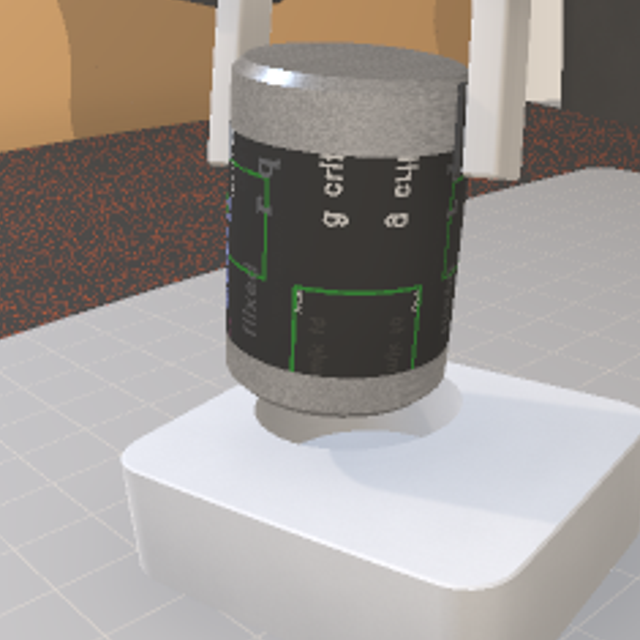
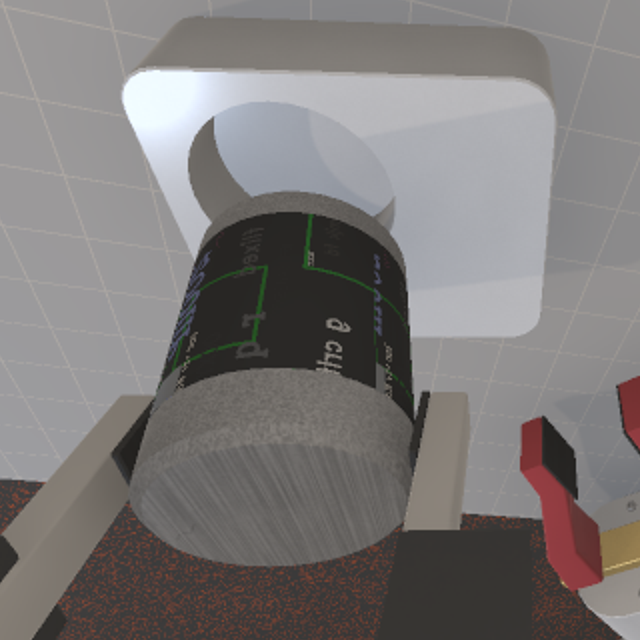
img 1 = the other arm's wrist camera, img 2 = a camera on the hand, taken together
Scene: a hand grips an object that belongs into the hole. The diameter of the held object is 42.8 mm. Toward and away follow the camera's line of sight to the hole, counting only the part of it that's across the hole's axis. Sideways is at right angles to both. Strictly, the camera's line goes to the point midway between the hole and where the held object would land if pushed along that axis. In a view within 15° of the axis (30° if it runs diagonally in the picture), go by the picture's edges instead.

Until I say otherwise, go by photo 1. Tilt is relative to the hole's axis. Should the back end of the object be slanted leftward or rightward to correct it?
It should be slanted leftward.
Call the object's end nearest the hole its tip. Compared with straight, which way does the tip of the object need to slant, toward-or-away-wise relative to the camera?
Toward the camera
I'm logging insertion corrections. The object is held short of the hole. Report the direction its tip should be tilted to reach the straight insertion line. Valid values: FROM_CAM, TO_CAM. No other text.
TO_CAM
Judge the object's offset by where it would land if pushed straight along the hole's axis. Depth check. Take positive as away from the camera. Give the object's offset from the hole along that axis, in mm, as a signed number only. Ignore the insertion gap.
-10
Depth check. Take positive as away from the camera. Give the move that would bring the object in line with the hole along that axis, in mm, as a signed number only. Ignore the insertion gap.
+10
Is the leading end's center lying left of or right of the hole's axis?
left
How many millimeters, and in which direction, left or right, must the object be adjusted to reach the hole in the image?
4 mm, right
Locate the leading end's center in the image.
x=335, y=367
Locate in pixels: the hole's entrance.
x=358, y=400
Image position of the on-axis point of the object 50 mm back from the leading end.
x=351, y=114
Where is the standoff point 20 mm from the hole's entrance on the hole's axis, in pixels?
x=353, y=310
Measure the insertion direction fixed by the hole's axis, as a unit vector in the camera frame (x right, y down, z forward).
[0.03, 0.90, 0.43]
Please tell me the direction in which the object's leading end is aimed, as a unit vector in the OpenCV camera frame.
[-0.09, 0.87, 0.49]
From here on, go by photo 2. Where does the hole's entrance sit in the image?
x=295, y=196
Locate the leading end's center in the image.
x=308, y=268
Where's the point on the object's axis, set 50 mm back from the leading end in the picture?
x=288, y=459
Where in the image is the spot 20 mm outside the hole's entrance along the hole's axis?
x=273, y=253
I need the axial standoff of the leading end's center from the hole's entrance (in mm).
12 mm
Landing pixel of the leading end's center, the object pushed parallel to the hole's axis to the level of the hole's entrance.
x=318, y=235
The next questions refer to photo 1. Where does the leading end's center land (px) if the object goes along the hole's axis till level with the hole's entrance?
x=338, y=423
